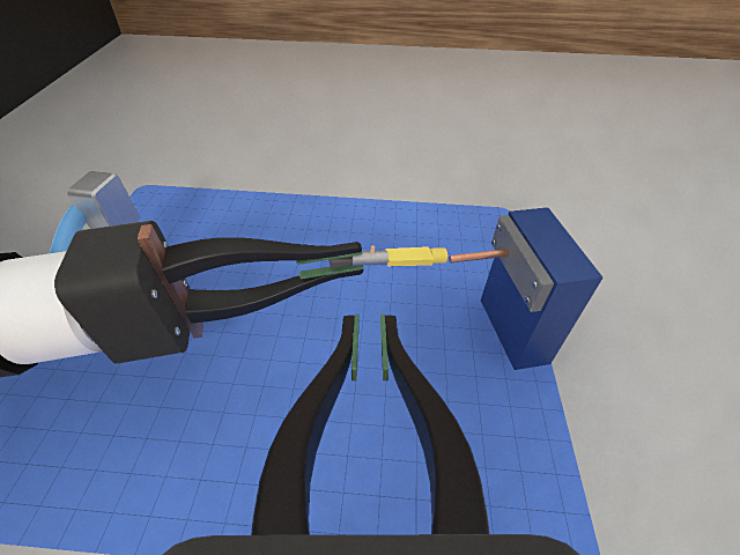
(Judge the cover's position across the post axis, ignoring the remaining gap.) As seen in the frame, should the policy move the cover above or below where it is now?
Below
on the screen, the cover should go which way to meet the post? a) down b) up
a
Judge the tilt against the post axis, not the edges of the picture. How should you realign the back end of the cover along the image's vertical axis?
Tilt it down
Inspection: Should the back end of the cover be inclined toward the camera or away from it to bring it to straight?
The back end should be inclined 4° away from the camera.
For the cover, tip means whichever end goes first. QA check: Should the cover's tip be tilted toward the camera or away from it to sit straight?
The tip should be tilted 4° toward the camera.
